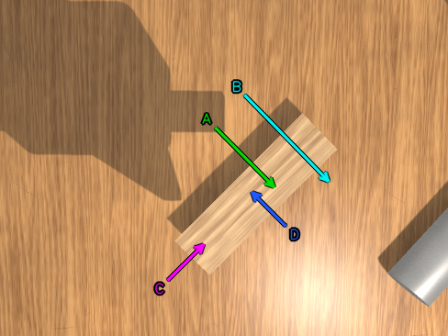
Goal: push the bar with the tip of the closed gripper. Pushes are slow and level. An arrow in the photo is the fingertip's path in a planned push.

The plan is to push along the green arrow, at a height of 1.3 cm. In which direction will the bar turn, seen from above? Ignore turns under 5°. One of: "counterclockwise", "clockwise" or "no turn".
clockwise
